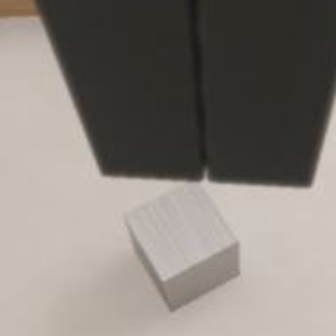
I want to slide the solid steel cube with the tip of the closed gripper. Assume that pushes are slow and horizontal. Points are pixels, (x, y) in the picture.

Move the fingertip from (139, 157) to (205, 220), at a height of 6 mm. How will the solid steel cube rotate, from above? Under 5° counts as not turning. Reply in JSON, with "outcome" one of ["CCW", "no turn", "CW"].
{"outcome": "CW"}
